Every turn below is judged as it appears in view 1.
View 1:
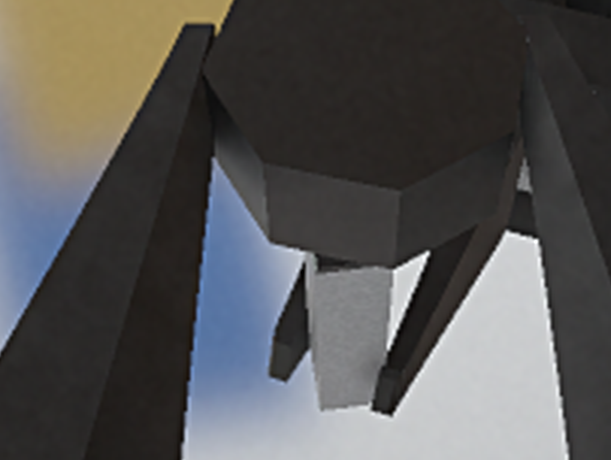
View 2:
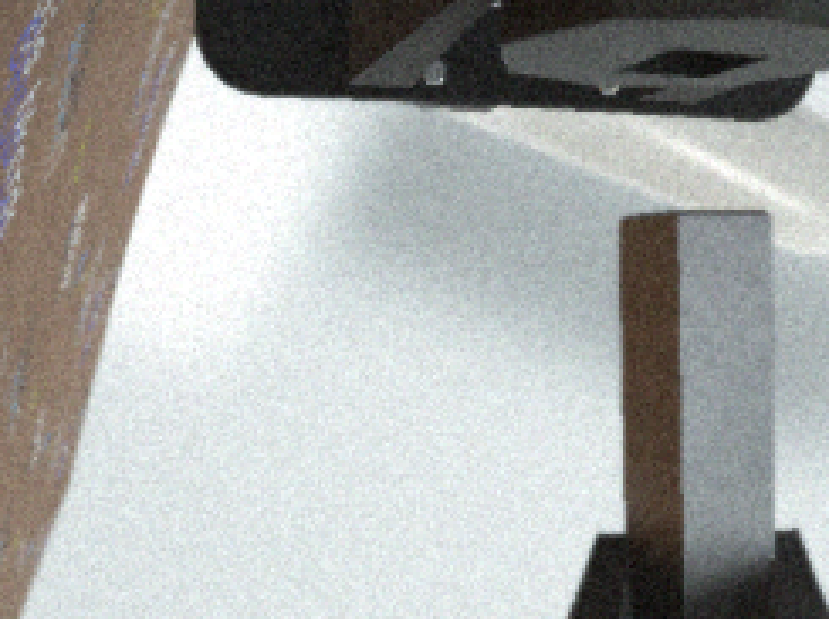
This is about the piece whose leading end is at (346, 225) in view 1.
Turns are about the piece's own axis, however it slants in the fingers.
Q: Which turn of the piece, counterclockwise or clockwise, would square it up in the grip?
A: Clockwise
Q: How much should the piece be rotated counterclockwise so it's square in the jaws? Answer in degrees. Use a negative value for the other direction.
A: -28.8
